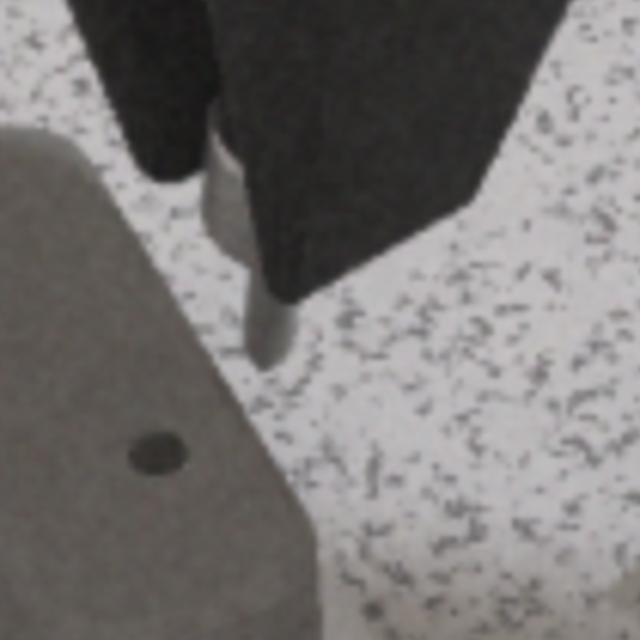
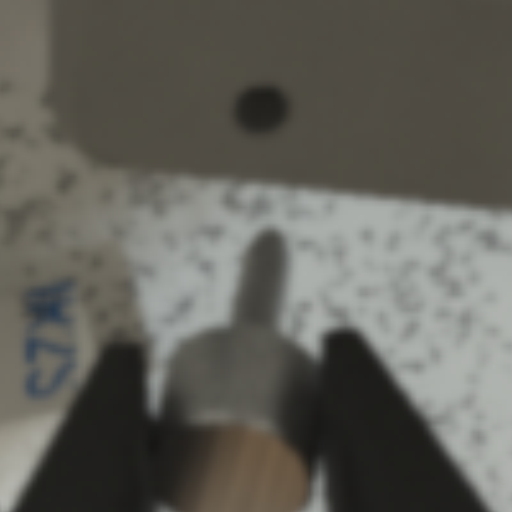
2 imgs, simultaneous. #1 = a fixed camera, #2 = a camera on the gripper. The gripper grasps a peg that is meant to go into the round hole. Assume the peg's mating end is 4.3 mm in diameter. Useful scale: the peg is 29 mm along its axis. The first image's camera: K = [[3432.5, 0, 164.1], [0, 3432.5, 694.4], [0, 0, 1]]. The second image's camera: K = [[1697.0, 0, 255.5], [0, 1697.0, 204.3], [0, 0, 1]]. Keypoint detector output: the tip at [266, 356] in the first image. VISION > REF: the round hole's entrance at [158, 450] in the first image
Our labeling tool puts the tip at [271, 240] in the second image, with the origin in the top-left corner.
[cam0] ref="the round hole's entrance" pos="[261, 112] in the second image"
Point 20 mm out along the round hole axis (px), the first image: [135, 262]
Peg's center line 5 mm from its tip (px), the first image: [270, 319]
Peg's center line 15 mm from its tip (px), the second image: [250, 355]
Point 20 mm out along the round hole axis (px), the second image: [290, 257]
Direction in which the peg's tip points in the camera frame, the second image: [0.11, -0.58, 0.81]
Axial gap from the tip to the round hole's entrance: 3.1 mm
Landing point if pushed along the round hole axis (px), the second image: [266, 219]
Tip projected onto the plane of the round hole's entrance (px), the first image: [268, 384]
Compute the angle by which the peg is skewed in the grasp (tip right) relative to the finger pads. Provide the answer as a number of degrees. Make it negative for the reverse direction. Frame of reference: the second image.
9
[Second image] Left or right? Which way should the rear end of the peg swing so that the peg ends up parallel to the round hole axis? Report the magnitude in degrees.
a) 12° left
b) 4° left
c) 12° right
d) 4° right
c
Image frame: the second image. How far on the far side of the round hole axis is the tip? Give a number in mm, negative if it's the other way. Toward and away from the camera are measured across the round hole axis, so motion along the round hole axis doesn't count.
10.9
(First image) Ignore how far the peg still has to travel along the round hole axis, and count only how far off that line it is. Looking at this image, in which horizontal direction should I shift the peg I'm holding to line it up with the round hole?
To the left.
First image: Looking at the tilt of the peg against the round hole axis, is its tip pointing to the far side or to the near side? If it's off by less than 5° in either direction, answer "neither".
Far side
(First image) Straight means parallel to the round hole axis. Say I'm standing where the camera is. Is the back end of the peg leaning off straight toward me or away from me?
Toward
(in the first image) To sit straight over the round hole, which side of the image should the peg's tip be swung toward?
Right
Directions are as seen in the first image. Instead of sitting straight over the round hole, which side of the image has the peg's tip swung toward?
Left
